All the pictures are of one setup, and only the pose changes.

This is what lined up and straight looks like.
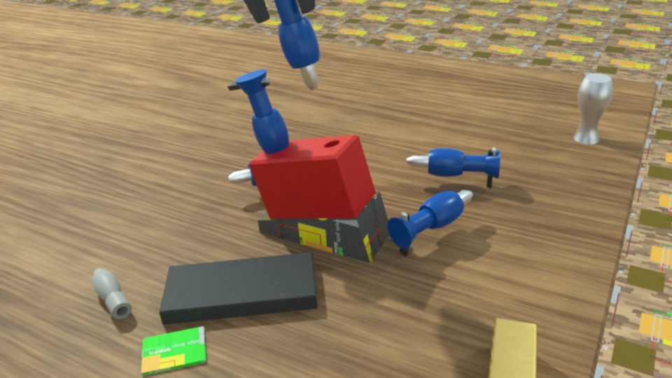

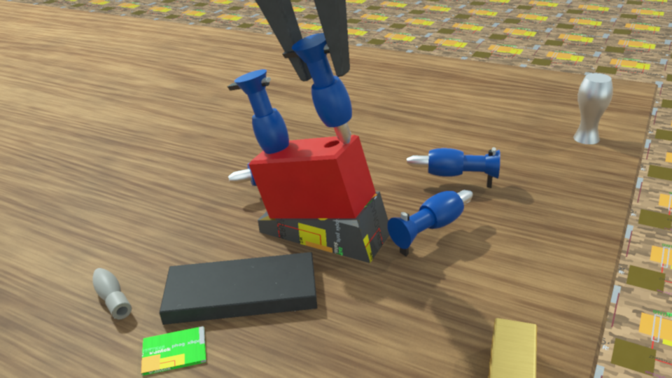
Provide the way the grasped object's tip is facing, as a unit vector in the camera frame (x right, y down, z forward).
[0.31, 0.80, 0.52]

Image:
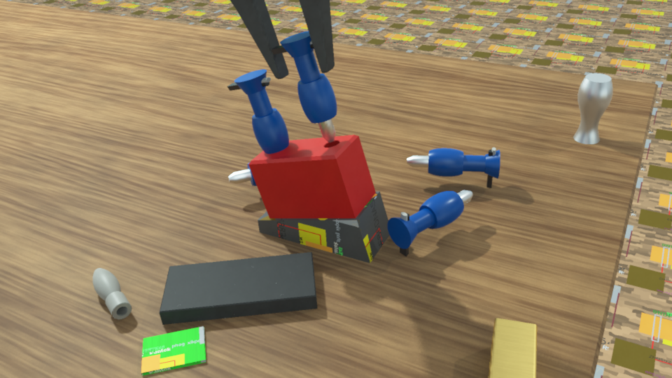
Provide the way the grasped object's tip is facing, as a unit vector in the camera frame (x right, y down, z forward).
[0.29, 0.86, 0.42]

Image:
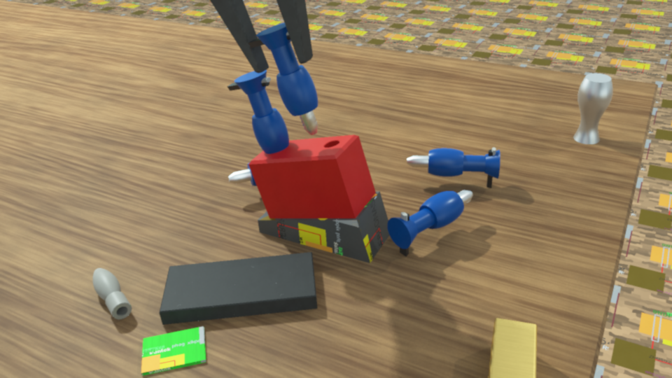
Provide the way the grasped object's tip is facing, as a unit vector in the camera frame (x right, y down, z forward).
[0.33, 0.85, 0.41]

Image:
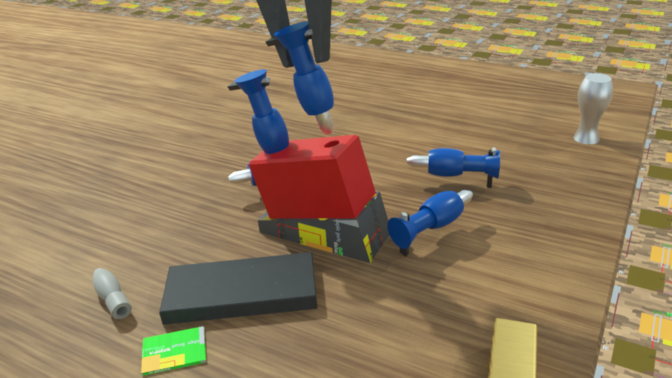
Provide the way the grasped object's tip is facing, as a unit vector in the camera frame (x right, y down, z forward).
[0.31, 0.85, 0.44]

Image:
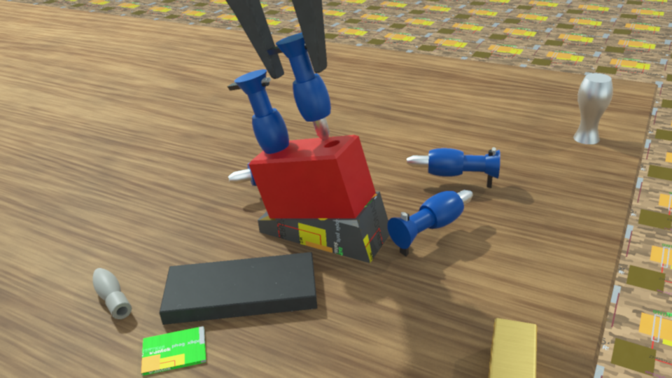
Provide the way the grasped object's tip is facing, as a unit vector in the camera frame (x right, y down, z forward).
[0.29, 0.87, 0.41]

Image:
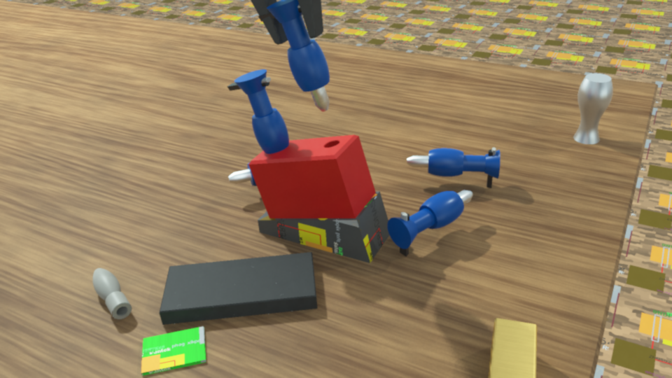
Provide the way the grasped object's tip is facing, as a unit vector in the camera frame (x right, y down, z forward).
[0.33, 0.85, 0.42]

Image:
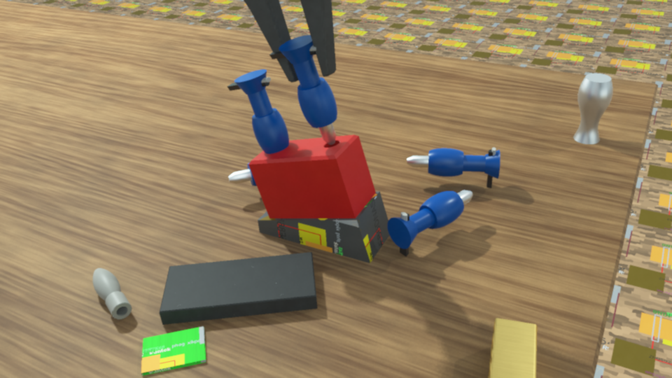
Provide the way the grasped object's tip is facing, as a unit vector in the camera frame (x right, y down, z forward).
[0.30, 0.81, 0.50]
